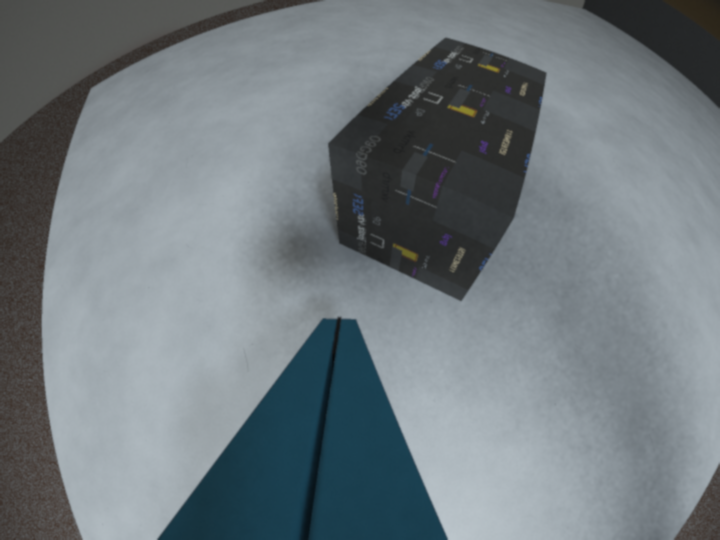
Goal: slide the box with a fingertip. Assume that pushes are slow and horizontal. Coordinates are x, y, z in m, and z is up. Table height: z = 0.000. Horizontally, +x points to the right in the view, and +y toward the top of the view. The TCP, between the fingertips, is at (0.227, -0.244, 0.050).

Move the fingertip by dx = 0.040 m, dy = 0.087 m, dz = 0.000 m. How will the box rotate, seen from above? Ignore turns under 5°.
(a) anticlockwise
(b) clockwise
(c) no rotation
c
